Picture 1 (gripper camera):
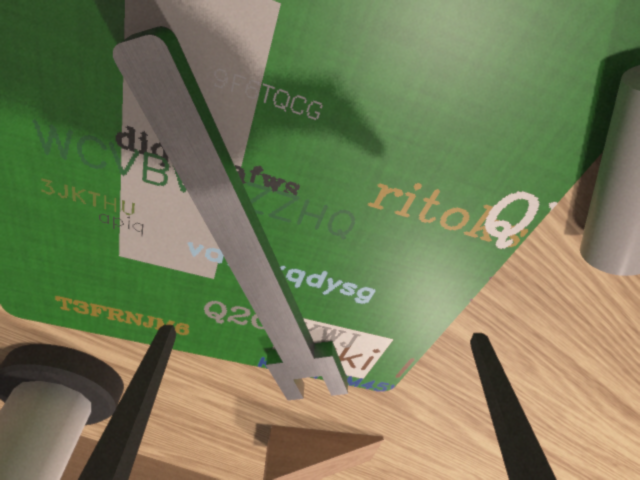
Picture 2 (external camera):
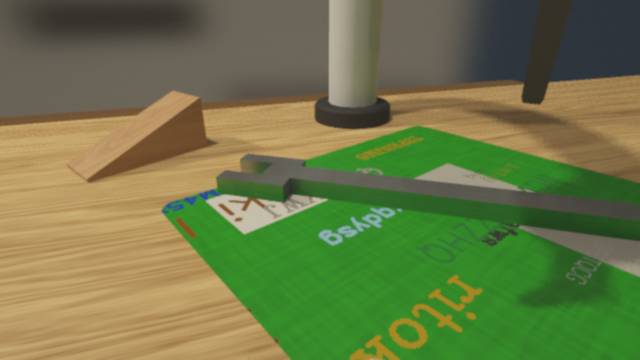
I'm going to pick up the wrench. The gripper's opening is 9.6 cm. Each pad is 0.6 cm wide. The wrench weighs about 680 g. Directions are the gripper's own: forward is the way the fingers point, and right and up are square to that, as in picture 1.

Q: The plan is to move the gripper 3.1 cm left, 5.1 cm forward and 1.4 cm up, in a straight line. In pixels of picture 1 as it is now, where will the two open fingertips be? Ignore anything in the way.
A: [126, 200] and [368, 206]

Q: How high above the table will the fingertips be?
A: 4.3 cm

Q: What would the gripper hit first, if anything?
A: Nothing

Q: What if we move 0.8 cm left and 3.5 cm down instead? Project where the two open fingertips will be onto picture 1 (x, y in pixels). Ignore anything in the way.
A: [173, 385] and [425, 392]

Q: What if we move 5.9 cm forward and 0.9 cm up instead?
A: [211, 201] and [440, 206]

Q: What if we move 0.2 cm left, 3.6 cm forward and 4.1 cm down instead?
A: [214, 321] and [424, 326]

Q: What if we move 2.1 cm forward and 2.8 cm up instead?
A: [175, 221] and [476, 228]
